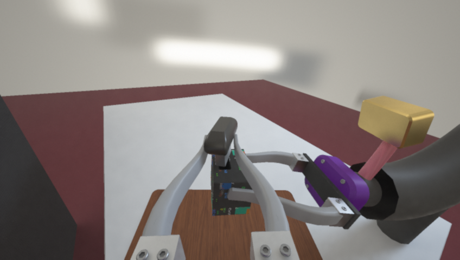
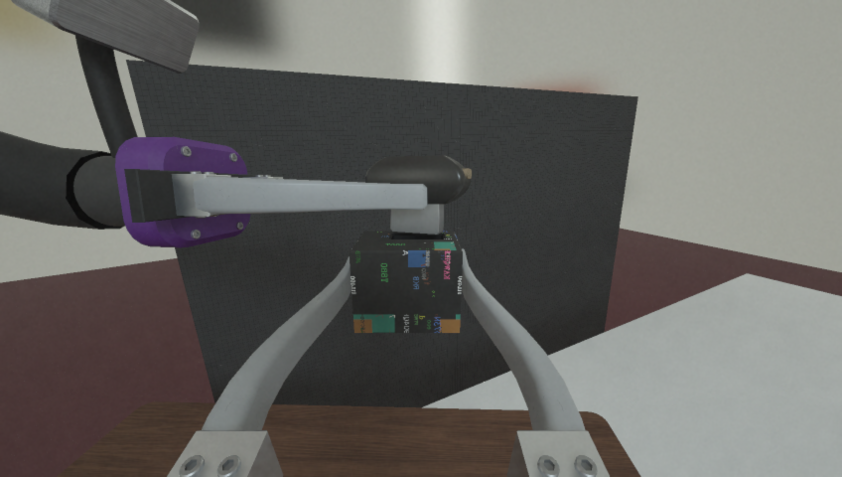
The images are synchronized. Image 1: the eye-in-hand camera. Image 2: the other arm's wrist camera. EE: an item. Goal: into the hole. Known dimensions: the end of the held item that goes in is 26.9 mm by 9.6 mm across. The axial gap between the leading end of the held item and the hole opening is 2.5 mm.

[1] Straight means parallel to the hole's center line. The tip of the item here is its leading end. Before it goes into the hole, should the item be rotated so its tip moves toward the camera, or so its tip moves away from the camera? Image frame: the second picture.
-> It should be rotated so its tip moves away from the camera.
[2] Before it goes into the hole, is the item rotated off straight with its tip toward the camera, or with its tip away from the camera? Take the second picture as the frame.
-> It's rotated with its tip toward the camera.
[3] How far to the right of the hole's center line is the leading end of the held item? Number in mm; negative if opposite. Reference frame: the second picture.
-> -0.2
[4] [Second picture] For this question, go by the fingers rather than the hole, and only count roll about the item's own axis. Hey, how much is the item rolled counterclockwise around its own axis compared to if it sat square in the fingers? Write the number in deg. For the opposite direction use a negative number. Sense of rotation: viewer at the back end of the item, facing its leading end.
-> -14
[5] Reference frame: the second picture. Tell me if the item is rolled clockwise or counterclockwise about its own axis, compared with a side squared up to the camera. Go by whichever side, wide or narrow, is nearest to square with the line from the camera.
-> Clockwise
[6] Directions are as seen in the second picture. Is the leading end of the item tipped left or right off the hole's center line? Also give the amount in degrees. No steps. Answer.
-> 1° left
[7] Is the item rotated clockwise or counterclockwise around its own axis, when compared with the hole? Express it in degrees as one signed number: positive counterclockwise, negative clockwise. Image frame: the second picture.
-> -20
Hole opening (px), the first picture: (223, 160)
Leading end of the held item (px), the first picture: (223, 158)
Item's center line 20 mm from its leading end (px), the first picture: (222, 141)
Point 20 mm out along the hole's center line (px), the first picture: (225, 143)
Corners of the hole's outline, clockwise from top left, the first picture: (217, 152), (227, 152), (230, 168), (219, 169)
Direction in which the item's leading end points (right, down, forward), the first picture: [0.02, 0.89, 0.46]
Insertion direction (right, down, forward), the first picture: [-0.09, 0.89, 0.45]
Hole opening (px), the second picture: (417, 236)
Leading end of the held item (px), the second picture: (417, 231)
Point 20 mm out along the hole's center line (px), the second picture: (417, 199)
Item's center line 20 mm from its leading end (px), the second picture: (417, 193)
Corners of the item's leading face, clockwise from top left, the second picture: (391, 231), (398, 229), (442, 231), (437, 234)
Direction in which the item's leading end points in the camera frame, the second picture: [-0.01, 0.99, 0.17]
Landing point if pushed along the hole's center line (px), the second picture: (417, 236)
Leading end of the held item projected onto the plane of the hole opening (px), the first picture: (223, 160)
